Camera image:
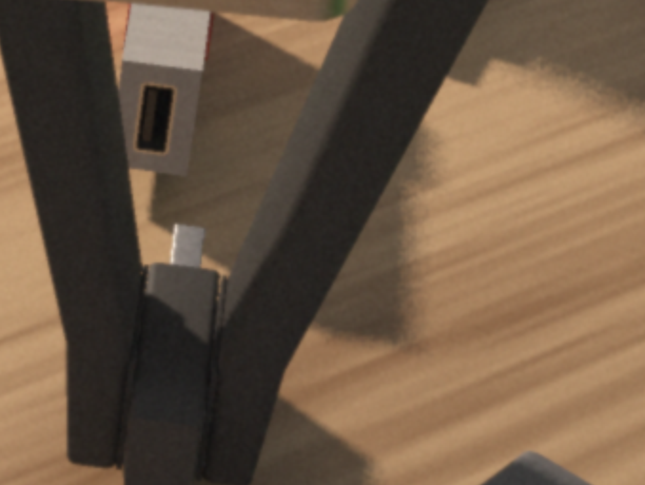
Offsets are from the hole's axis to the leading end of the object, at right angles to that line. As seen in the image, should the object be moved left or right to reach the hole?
Left
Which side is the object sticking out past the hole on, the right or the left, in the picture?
right
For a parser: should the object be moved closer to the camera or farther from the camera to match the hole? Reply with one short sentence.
It should be moved closer to the camera.
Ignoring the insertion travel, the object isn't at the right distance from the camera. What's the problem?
It's too far from the camera.
